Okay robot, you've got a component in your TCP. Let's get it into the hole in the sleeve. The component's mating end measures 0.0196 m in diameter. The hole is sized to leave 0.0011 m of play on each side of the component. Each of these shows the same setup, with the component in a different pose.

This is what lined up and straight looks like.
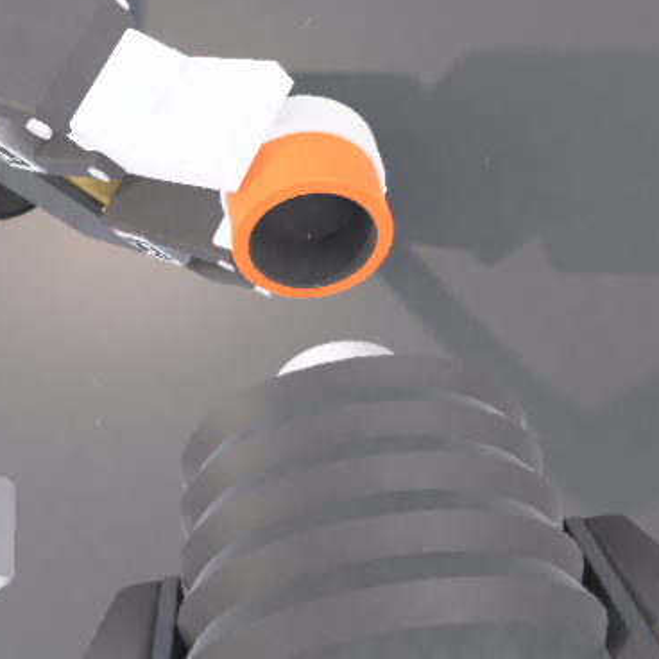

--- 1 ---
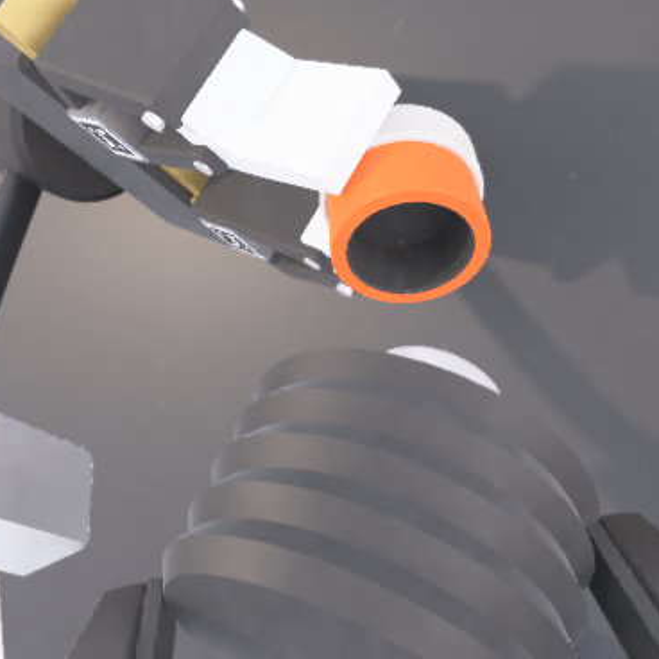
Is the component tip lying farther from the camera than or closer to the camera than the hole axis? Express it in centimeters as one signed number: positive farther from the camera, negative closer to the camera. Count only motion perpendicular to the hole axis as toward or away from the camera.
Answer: -0.33

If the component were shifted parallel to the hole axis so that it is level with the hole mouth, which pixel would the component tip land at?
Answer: [408, 237]

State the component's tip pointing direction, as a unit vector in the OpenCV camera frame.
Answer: [0.40, -0.63, 0.67]

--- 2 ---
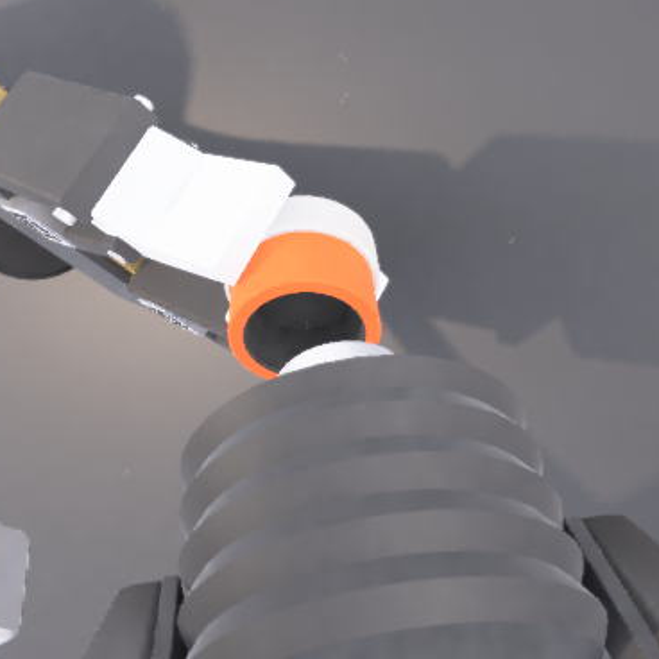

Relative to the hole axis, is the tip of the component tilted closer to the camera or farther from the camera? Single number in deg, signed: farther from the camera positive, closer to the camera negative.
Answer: -4

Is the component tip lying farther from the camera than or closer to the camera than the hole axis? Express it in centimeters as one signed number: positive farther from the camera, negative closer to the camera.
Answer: -1.61

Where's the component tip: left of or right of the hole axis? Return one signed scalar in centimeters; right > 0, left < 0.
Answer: 0.52

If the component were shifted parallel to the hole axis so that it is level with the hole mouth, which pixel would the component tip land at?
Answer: [329, 270]

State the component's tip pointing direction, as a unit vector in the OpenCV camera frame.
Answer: [-0.11, -0.67, 0.74]

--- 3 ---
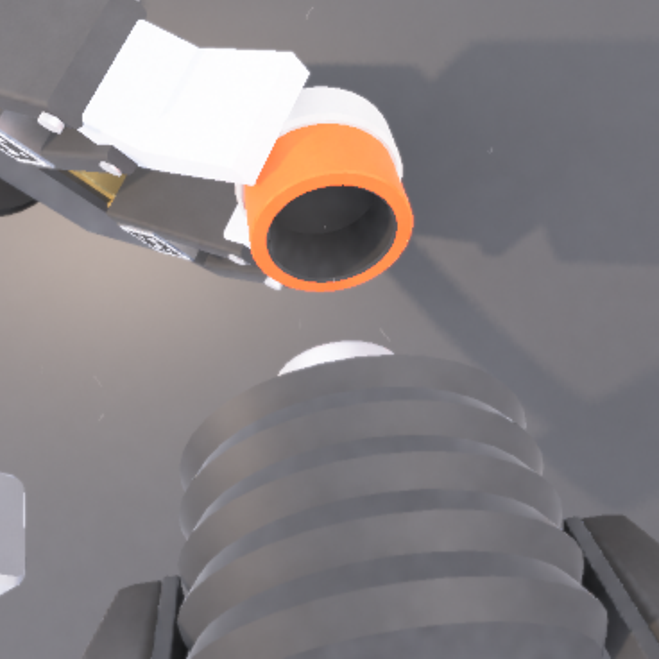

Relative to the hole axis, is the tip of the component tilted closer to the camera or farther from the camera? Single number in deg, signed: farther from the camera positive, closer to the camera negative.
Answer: 1

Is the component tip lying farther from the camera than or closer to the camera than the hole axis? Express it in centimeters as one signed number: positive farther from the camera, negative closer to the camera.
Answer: 0.10

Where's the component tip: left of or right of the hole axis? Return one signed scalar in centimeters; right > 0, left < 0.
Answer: -0.38

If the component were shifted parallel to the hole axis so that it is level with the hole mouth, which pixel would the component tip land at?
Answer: [311, 245]

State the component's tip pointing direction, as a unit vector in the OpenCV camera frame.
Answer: [-0.11, -0.67, 0.74]

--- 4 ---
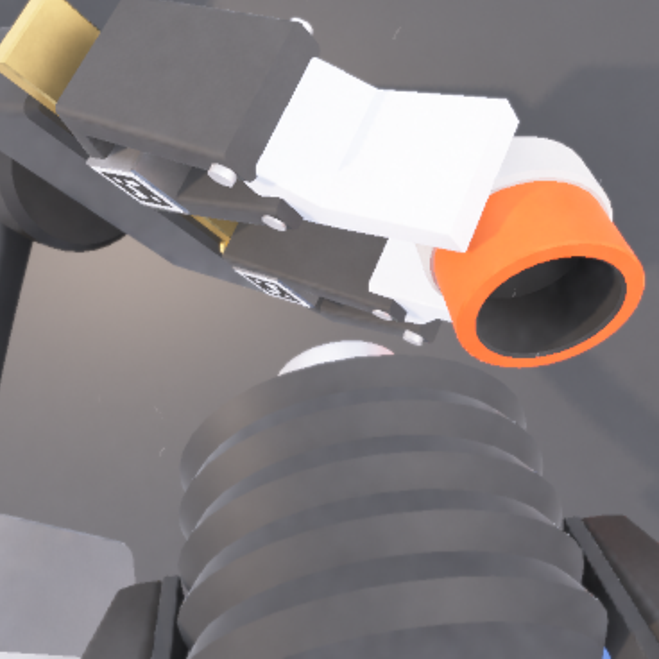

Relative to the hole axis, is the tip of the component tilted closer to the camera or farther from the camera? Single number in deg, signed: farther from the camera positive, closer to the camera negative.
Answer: 0

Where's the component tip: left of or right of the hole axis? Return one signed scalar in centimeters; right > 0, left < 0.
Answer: -3.23

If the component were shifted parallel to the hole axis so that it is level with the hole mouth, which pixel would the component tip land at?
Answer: [332, 346]

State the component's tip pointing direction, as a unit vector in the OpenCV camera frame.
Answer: [-0.11, -0.67, 0.74]

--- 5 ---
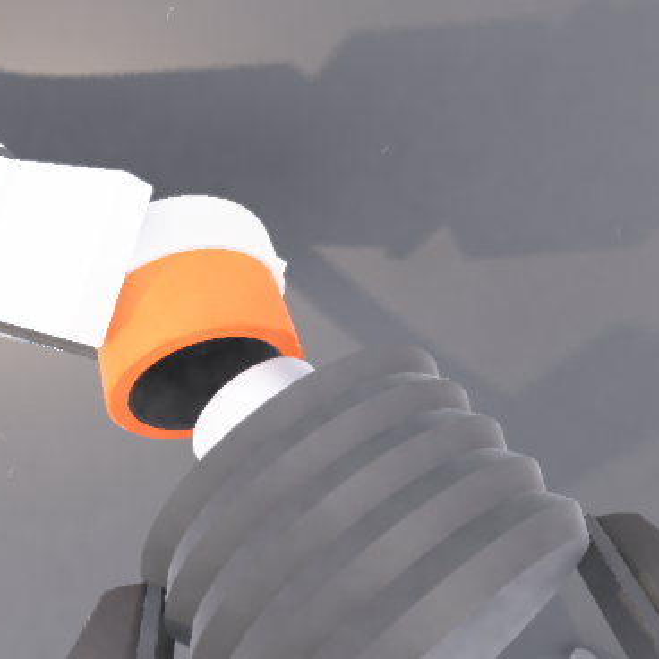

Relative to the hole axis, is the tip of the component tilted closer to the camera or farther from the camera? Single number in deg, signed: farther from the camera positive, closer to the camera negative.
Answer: 3

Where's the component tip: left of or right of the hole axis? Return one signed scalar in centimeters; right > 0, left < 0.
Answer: 0.51

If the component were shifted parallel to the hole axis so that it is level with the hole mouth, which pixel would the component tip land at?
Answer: [243, 375]

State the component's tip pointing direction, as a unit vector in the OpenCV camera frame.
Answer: [-0.56, -0.56, 0.61]

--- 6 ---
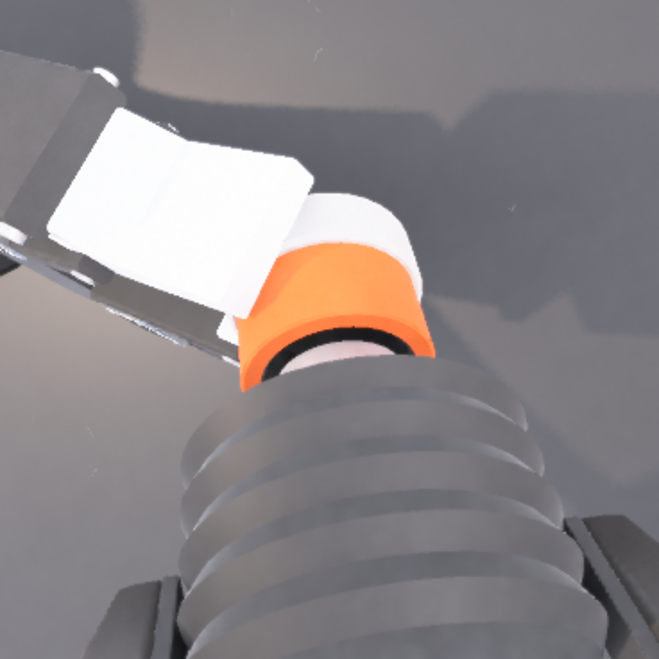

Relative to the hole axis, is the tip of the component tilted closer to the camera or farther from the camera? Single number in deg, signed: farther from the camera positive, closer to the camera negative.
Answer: 0

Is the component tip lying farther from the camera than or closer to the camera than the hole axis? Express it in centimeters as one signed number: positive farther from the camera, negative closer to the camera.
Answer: -0.03

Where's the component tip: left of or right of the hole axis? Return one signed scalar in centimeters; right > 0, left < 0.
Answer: 0.00

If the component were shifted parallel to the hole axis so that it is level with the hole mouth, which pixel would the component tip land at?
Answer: [339, 377]

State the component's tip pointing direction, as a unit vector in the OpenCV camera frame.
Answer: [-0.10, -0.66, 0.74]

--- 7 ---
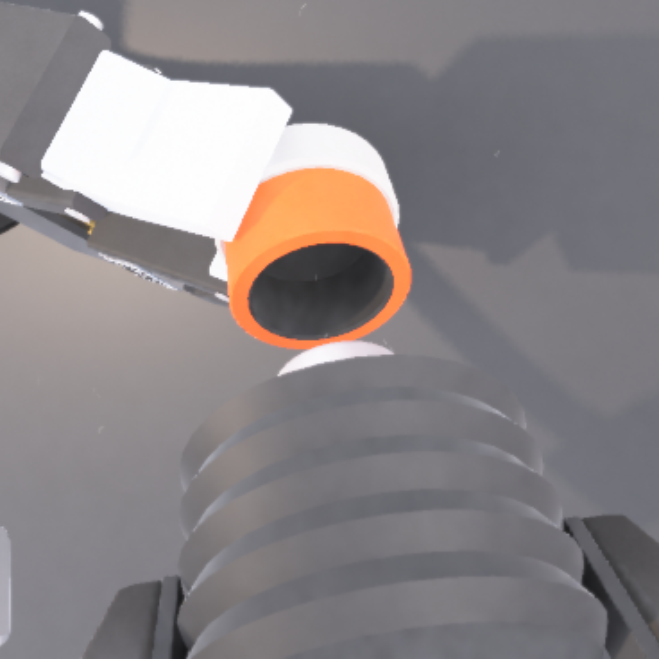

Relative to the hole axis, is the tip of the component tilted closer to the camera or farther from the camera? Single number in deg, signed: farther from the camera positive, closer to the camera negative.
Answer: 2

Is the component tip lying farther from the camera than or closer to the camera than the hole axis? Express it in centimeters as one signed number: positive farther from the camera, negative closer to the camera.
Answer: 0.32

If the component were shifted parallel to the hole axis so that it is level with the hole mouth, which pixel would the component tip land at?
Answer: [323, 307]

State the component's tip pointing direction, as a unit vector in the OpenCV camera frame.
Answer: [-0.11, -0.67, 0.74]
